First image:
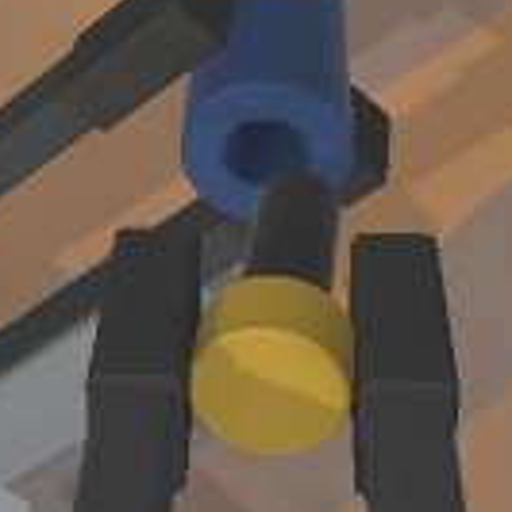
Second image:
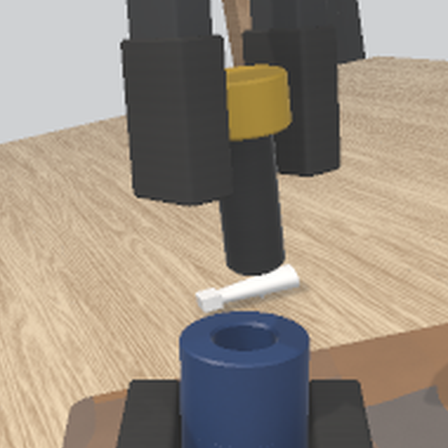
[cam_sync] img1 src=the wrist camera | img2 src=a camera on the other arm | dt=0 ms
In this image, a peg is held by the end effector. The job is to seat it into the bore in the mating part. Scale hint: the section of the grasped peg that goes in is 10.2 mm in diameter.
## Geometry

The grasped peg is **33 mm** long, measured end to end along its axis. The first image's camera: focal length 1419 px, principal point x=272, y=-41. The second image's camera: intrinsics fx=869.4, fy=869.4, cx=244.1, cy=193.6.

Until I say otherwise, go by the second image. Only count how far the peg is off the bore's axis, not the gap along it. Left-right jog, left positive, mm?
2.0 mm
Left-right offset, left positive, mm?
-2.0 mm
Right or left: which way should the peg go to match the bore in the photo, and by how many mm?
Left, 2.0 mm
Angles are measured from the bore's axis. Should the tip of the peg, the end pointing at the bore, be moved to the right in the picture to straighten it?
No
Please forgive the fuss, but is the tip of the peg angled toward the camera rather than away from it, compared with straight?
No
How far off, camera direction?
4.0 mm too far from the camera.
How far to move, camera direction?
4.0 mm toward the camera.
